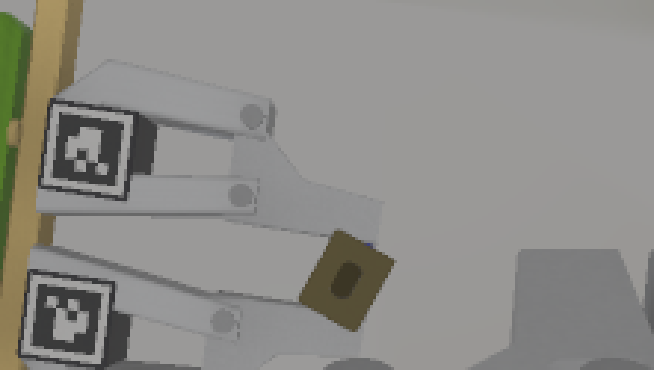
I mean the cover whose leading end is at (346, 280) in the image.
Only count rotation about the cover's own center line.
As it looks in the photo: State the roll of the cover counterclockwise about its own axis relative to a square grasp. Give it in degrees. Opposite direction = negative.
-20
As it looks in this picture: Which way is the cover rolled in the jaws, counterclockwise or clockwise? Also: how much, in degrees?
clockwise, 20°
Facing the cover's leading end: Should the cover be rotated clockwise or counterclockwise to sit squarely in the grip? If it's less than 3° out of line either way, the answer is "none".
counterclockwise
